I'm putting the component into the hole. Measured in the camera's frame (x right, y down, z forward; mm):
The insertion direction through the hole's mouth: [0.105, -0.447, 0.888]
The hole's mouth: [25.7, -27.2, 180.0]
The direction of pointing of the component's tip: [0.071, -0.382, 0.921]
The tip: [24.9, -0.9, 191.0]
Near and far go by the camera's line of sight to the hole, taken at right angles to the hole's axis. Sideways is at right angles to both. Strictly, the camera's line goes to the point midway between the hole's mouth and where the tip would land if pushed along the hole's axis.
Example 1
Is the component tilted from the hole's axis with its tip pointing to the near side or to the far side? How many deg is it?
Far side, 4°
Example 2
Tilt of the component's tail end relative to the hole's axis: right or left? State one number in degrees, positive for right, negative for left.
2
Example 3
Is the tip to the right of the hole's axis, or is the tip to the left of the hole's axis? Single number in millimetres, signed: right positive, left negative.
-3
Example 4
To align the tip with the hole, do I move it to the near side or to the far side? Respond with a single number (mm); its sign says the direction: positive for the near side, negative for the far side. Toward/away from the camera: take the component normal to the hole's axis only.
28
